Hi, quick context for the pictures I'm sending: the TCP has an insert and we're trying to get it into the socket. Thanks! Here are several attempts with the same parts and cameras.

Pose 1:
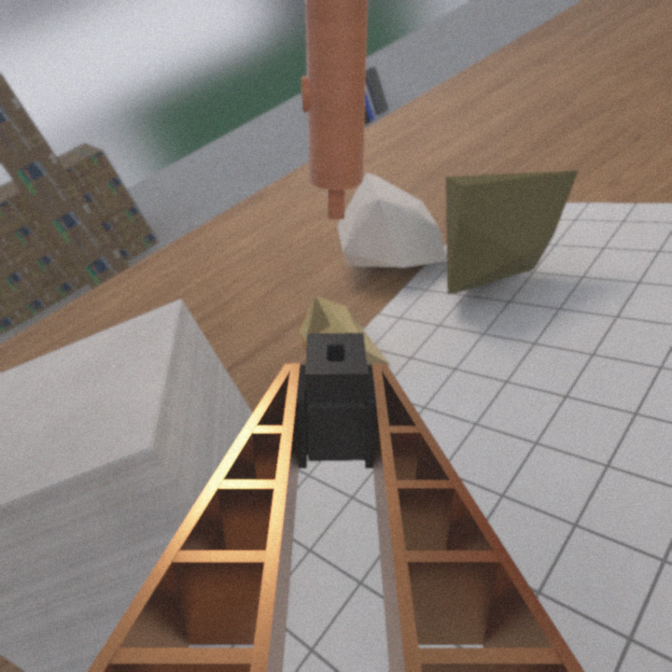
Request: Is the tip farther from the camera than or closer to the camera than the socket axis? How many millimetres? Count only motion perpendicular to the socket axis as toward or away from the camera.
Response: 0.0 mm

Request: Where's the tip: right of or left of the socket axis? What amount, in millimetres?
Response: 0.0 mm
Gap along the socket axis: 29.0 mm

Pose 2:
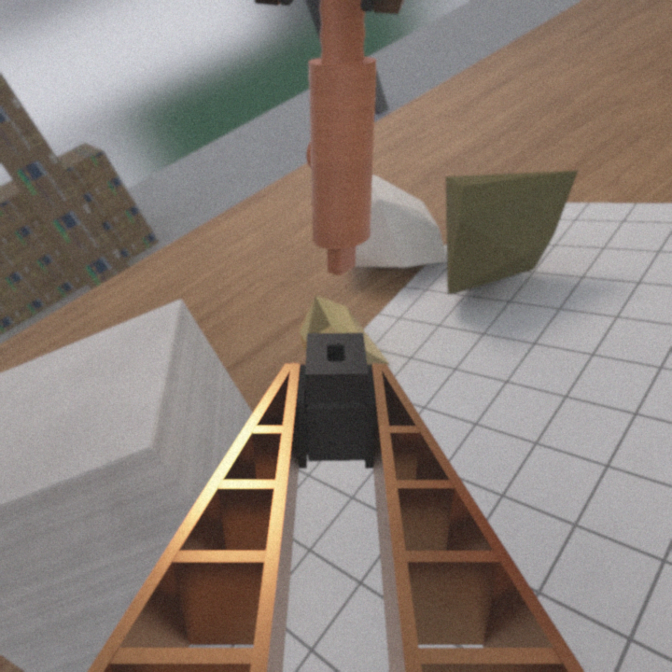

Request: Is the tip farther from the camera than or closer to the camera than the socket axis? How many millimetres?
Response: Closer, 3.8 mm

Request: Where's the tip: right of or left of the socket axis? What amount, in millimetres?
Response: Right, 1.0 mm
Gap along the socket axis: 20.3 mm

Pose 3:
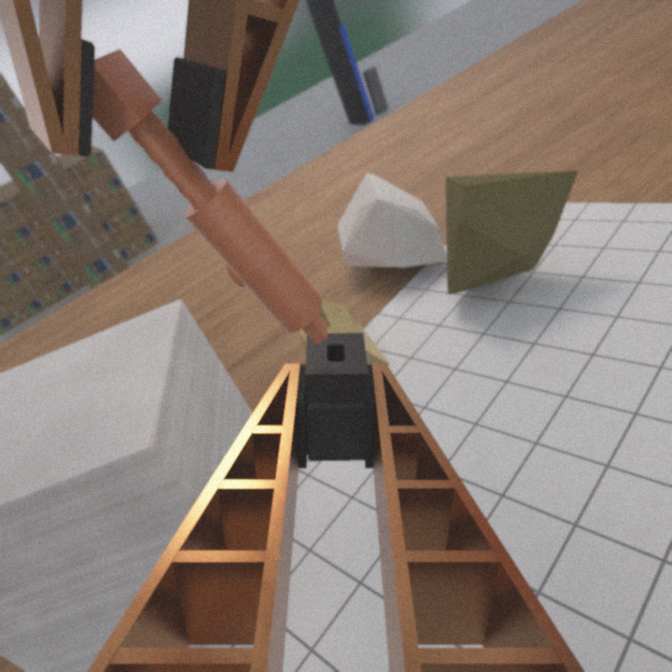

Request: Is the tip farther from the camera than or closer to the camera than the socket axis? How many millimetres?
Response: Closer, 2.0 mm

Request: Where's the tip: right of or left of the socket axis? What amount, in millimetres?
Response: Left, 2.8 mm
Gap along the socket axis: 5.5 mm

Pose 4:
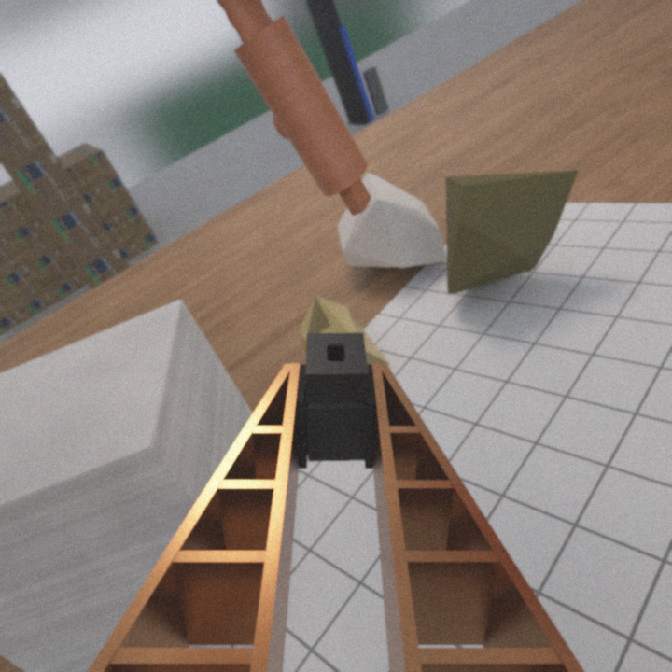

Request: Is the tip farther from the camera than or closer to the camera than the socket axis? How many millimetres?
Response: Farther, 7.0 mm

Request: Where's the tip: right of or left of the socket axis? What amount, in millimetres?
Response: Right, 4.6 mm
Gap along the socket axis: 27.9 mm

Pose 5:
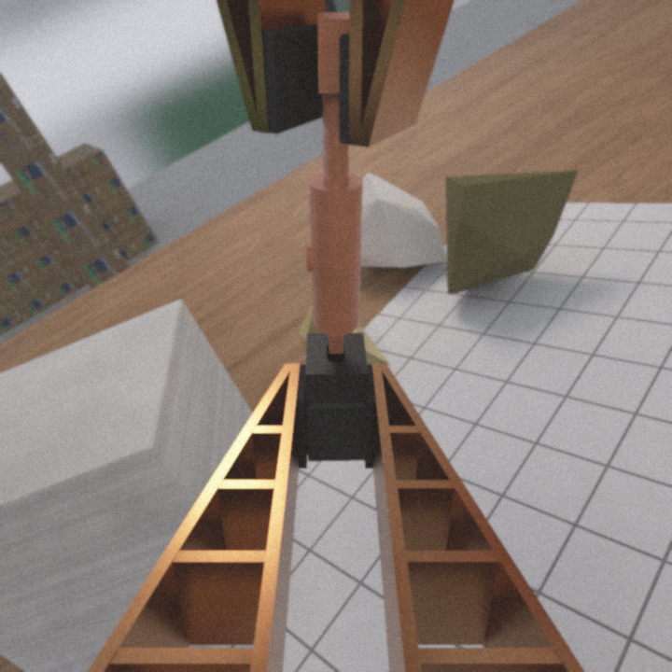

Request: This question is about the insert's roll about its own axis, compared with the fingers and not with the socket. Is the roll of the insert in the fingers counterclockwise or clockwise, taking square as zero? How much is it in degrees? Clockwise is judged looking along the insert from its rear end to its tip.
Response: Counterclockwise, 30.5°

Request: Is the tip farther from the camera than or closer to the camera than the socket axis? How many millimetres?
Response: Closer, 0.1 mm

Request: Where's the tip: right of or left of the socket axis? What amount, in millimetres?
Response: 0.0 mm
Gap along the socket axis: 1.6 mm

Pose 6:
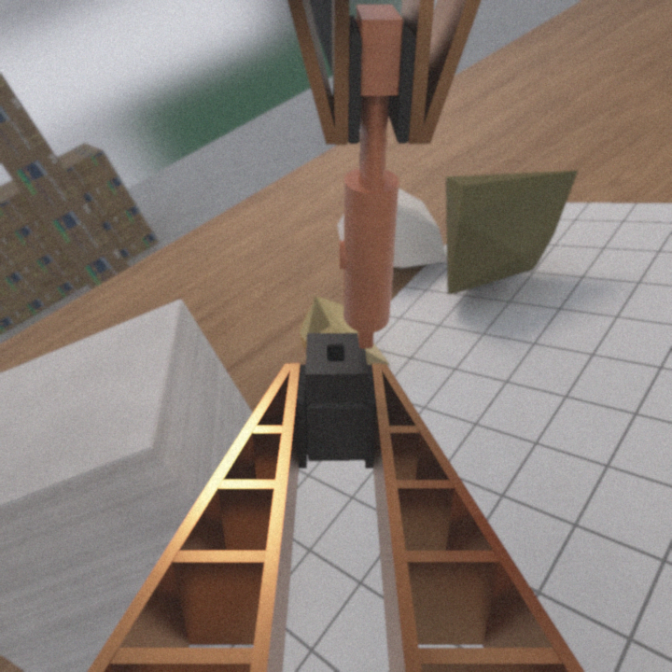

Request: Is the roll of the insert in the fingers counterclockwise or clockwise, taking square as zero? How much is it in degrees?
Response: 0.0°

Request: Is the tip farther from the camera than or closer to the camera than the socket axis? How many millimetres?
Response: Farther, 0.9 mm

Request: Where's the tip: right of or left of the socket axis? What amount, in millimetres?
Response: Right, 5.9 mm
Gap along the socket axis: 2.4 mm
